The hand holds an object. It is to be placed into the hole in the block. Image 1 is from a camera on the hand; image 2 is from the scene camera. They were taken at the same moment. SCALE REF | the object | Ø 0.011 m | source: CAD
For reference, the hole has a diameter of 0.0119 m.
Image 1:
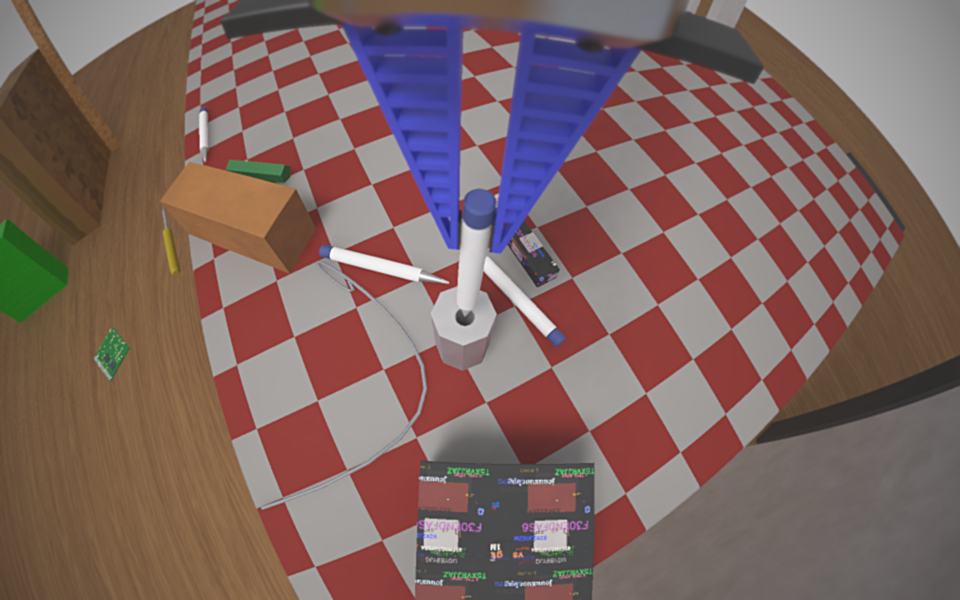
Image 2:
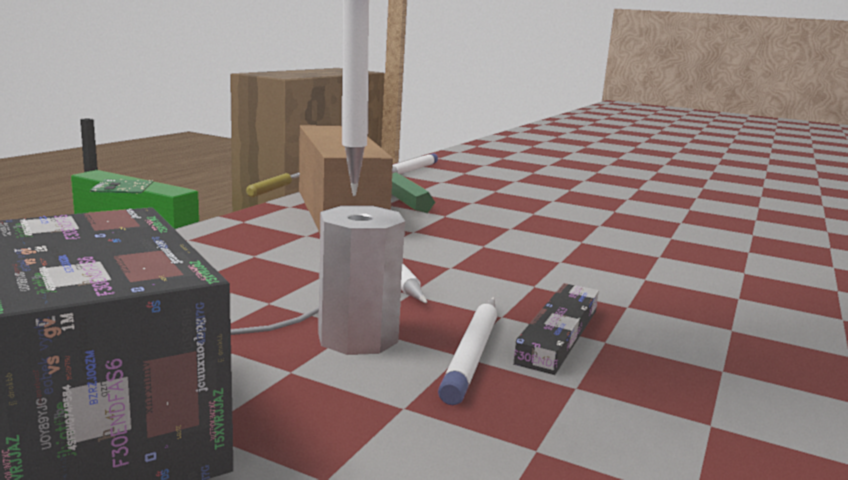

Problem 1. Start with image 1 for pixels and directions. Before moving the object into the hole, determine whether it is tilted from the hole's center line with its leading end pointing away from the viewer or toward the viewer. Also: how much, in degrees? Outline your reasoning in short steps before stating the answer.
Leading end at (465, 315)
50 mm back along its center line: (469, 280)
If it were straight, that would be at (466, 276)
The difference has a component of 4.1 px toward the viewer
At about 1.87 px/mm, that's 4.1 / 1.87 = 2.2 mm
Its rear end leans asin(2.2 / 50) = 3° that way, so its leading end points away from the viewer
Answer: away, 3°
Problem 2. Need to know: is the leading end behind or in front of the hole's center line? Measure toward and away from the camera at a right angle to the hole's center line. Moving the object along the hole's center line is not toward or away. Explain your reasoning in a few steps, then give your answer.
Image 1: leading end at (465, 315), hole at (464, 316)
Image 2: leading end at (354, 195), hole at (360, 217)
Let g be the gap along the axis, d the offset away from image 1's camera, and s the offset to the right in image 1
s ≈ 0.1 mm
In image 1 it looks 0.7 mm out along the axis: 0.37 g + 0.93 d = 0.7
In image 2 it looks 10.2 mm out along the axis: 0.96 g + 0.13 d - 0.23 s = 10.2
Solving: g = 11.1 mm, d = -3.7 mm
Answer: in front
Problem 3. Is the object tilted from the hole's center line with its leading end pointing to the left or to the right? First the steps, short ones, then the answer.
Leading end at (465, 315)
50 mm back along its center line: (469, 280)
If it were straight, that would be at (466, 276)
The difference has a component of 3.1 px to the right
At about 2.1 px/mm, that's 3.1 / 2.1 = 1.5 mm
Its rear end leans asin(1.5 / 50) = 2° that way, so its leading end points to the left
Answer: left
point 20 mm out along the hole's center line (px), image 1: (465, 303)
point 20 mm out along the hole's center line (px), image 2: (361, 175)
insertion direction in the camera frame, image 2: [-0.06, 0.95, 0.29]
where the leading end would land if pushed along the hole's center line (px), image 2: (353, 218)
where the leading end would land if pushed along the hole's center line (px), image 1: (464, 322)
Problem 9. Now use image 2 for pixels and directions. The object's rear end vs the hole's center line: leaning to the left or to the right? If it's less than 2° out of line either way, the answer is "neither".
neither
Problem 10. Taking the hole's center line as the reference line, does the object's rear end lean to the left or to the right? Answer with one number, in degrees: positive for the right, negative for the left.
-1
